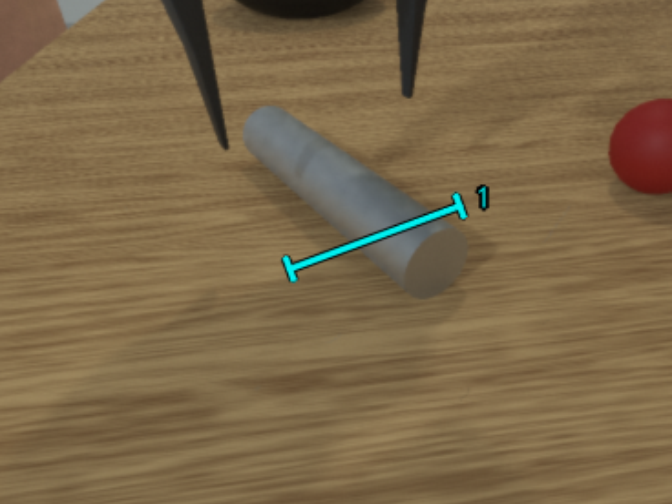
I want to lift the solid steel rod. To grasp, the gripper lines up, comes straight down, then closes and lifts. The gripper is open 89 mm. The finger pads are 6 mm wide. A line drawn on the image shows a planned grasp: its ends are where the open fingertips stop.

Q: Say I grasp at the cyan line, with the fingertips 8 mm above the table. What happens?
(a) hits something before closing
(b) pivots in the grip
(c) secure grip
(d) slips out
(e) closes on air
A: b
